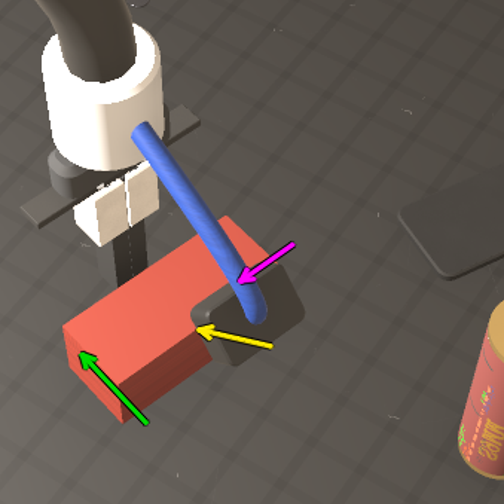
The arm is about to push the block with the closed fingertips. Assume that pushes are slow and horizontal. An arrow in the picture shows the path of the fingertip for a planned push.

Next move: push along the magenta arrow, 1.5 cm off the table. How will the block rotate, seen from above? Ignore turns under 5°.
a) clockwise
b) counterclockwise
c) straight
c
